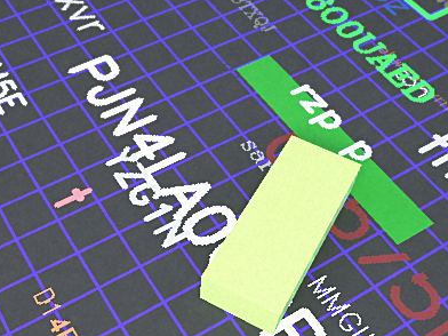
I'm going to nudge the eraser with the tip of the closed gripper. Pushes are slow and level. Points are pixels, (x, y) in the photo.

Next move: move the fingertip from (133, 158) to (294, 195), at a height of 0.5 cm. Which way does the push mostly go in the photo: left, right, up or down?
right

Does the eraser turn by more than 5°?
Yes
